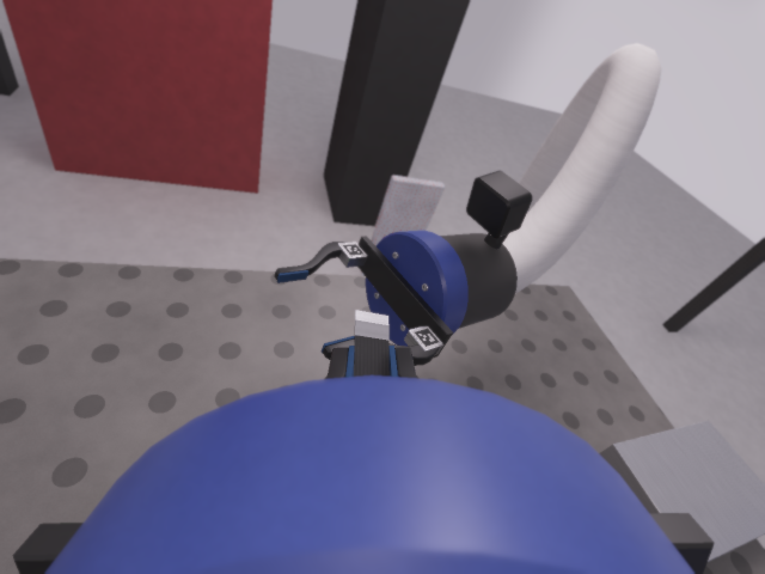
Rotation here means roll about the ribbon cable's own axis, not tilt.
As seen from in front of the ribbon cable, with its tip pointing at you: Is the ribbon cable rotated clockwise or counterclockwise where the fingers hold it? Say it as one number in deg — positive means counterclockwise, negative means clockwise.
+19

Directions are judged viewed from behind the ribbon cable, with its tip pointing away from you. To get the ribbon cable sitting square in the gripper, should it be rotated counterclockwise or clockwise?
counterclockwise

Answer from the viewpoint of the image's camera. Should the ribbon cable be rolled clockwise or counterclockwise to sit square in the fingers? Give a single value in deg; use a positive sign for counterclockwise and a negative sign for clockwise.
+19
